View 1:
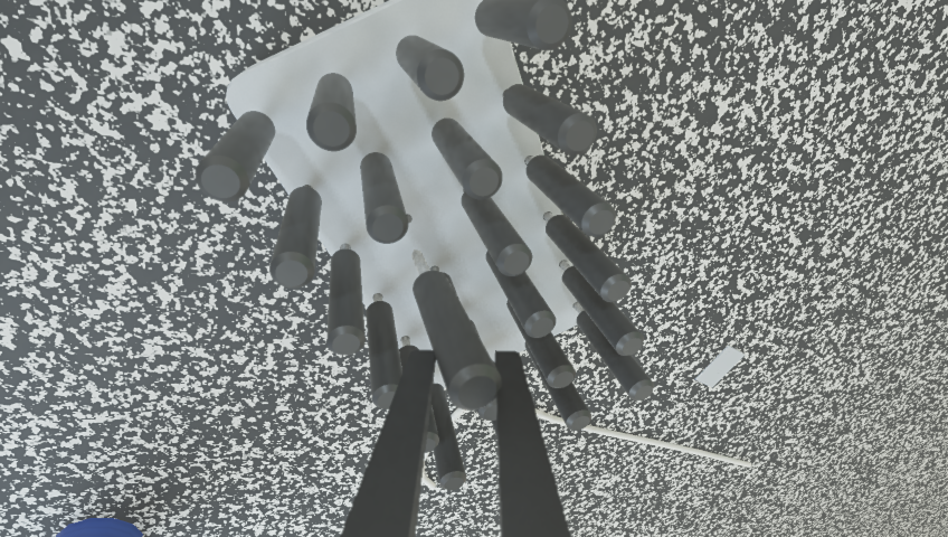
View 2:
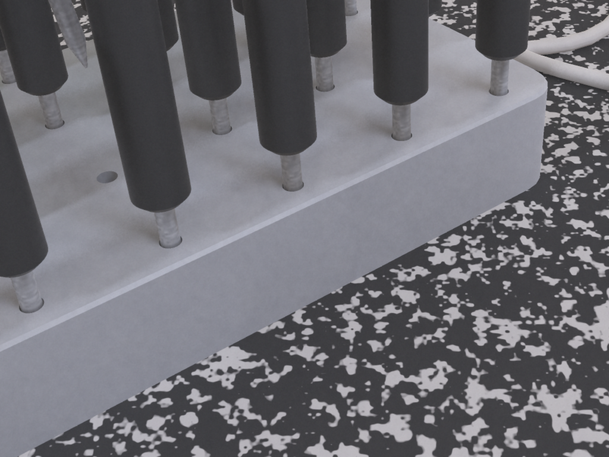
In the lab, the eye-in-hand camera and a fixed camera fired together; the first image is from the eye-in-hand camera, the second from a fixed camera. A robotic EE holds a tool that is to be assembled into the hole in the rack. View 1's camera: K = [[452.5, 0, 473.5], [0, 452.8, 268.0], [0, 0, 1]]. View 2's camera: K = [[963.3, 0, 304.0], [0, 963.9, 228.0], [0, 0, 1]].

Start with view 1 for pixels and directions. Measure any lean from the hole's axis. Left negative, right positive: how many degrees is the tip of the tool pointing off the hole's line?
-3°
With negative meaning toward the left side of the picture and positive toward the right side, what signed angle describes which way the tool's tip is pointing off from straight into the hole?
-3°
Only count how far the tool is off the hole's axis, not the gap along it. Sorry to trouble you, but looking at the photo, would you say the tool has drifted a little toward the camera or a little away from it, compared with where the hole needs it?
away
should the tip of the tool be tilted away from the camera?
no
